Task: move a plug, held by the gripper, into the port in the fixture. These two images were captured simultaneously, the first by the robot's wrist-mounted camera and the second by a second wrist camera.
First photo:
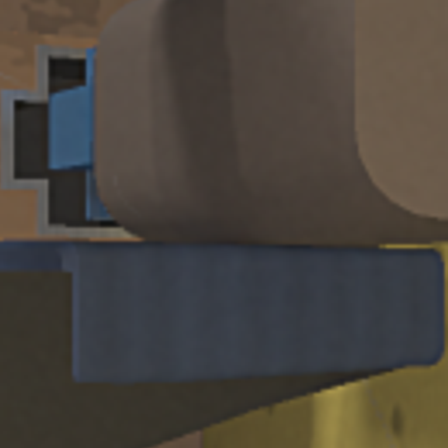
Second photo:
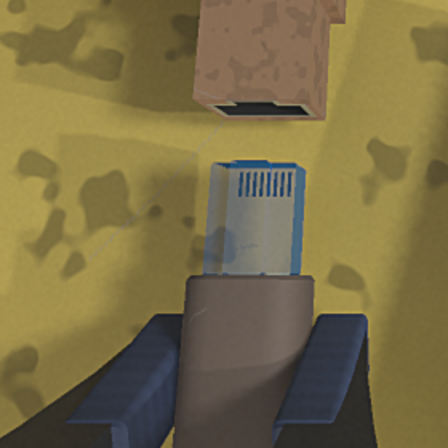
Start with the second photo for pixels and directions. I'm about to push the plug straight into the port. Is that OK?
Yes. It's lined up and straight, so push it straight in.
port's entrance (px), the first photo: [104, 143]
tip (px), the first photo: [139, 137]
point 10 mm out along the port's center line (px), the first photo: [148, 135]
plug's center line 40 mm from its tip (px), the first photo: [374, 94]
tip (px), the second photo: [260, 165]
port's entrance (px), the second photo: [263, 110]
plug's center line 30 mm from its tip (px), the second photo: [245, 392]
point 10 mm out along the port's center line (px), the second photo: [258, 180]
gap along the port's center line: 8 mm
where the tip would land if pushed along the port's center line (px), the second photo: [263, 110]
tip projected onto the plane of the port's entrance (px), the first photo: [105, 143]
